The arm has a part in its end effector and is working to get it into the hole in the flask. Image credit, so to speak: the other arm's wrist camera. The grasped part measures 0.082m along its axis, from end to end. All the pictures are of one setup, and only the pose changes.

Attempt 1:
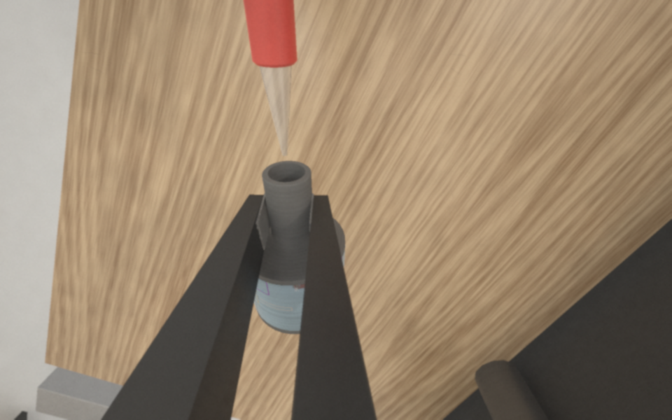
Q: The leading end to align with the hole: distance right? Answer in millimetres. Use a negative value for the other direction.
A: 0.0
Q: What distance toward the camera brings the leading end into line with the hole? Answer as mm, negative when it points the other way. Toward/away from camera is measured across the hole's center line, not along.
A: 0.0
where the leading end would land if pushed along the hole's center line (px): (286, 172)

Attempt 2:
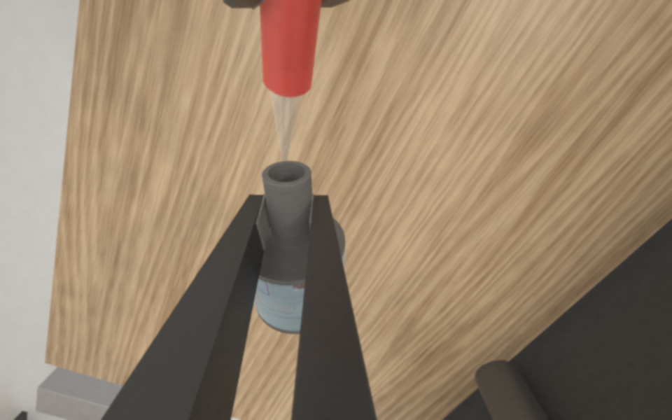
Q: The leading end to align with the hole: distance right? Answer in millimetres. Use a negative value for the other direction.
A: 0.3
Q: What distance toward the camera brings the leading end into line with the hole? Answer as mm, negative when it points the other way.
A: -1.6
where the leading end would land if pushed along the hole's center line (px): (286, 174)

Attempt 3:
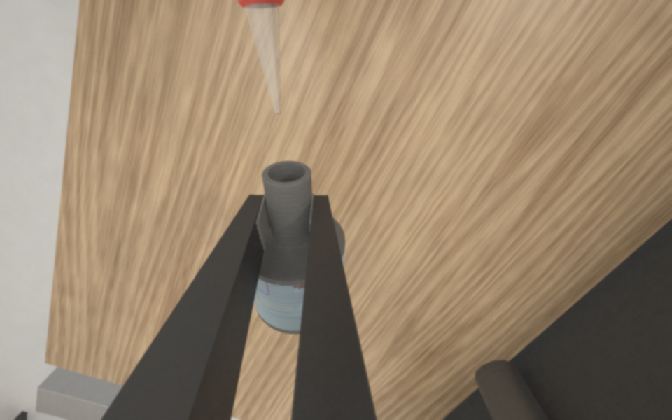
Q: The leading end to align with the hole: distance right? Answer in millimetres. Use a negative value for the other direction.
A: 0.9
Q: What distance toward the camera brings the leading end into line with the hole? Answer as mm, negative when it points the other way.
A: 4.1
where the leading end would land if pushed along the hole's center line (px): (284, 167)

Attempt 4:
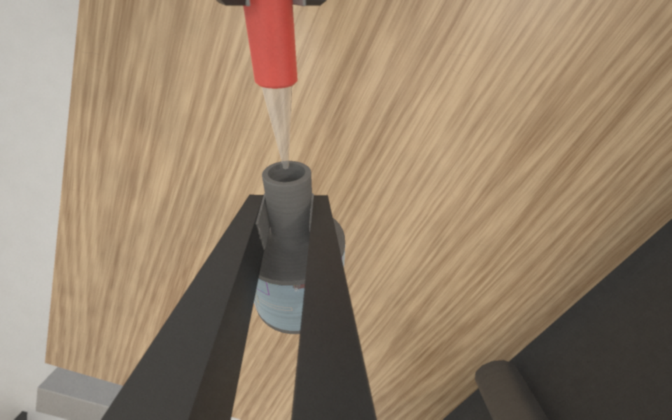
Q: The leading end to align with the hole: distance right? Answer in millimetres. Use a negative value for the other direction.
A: 0.1
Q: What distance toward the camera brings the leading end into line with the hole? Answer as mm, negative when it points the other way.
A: 0.7
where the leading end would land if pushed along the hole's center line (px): (286, 171)

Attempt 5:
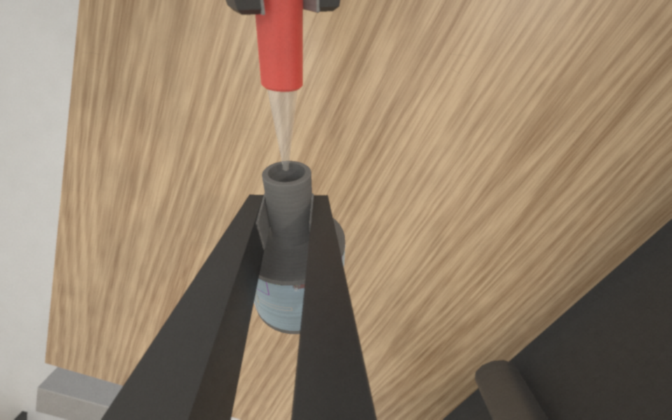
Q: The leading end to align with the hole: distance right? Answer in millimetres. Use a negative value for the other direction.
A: 0.2
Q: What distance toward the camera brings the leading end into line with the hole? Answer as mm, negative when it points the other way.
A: 1.8
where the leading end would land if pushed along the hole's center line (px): (285, 170)

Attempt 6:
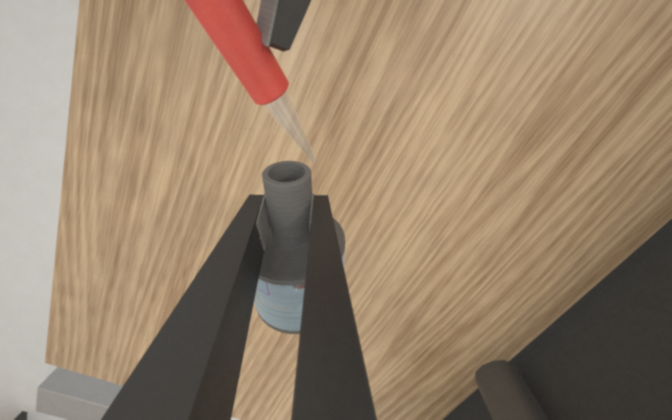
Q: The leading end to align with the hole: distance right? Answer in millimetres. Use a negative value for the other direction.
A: -12.2
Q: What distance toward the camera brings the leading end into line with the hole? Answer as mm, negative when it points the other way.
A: 7.8
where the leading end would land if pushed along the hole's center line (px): (314, 161)

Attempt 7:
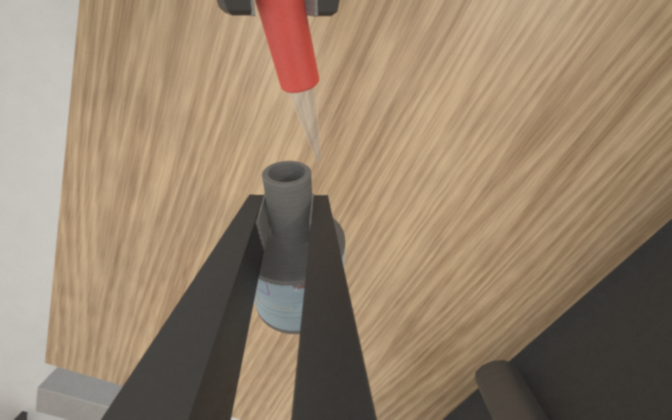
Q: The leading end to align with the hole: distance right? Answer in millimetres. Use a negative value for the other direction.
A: -14.4
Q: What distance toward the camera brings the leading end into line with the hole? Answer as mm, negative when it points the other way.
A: 8.0
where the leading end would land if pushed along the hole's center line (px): (319, 161)

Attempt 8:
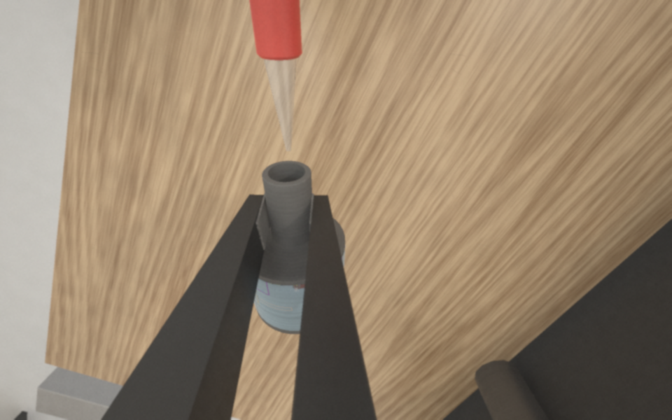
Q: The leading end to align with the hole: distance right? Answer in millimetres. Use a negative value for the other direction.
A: -1.7
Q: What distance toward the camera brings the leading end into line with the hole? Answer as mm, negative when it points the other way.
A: -0.4
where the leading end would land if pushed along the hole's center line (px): (290, 172)
